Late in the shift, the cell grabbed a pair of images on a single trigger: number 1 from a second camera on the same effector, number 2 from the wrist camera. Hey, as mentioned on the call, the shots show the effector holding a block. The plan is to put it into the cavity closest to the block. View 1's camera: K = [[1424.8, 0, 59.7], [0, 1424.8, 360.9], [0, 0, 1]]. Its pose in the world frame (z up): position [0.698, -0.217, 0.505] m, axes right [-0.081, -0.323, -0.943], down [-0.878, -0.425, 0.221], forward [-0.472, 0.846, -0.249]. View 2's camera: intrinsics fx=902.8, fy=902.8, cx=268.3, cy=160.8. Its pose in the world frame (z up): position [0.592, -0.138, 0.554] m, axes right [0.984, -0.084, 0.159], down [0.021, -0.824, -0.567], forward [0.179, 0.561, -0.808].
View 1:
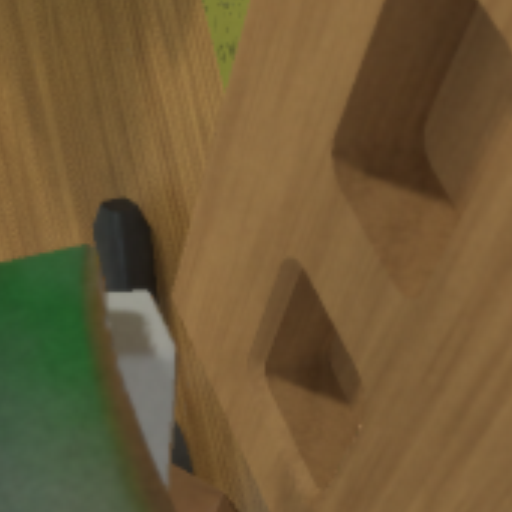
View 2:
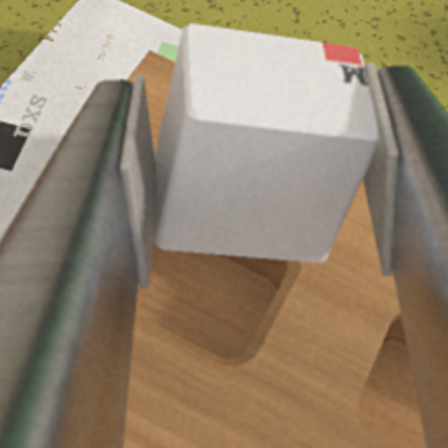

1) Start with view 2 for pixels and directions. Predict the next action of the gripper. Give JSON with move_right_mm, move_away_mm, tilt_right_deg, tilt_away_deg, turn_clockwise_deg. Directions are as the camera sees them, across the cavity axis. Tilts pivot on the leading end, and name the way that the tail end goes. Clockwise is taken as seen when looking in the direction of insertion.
{"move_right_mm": -4.7, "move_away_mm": 1.2, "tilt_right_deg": -3, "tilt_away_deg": -12, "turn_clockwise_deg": 29}
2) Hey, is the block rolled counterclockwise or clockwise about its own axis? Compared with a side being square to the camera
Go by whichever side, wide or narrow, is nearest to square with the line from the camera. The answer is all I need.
counterclockwise
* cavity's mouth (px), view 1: (301,385)
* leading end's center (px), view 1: (159,401)
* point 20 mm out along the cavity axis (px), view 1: (158,421)
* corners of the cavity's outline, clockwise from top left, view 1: (292,261), (363,397), (309,502), (249,376)
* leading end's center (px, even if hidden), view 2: (237,209)
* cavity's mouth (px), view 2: (192,266)
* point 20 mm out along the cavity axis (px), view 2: (205,197)
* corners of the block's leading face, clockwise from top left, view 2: (156,158), (307,175), (323,262), (157,248)
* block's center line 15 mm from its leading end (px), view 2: (264,129)
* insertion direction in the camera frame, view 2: [-0.16, 0.57, 0.81]
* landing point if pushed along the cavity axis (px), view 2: (220,279)
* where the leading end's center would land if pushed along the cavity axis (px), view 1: (309,364)
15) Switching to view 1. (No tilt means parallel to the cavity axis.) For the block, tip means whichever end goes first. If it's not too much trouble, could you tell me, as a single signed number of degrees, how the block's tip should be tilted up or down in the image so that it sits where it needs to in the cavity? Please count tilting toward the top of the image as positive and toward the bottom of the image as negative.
+11°
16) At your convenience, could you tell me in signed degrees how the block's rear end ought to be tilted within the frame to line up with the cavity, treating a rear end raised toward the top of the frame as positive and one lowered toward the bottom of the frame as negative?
-11°
